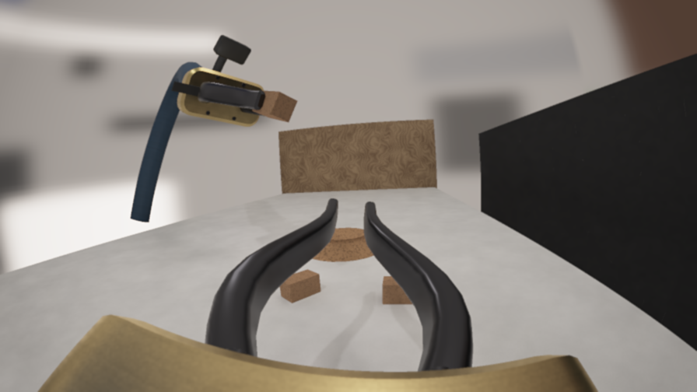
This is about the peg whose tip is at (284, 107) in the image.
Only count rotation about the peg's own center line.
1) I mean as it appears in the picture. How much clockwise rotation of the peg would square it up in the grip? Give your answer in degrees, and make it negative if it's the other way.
-7
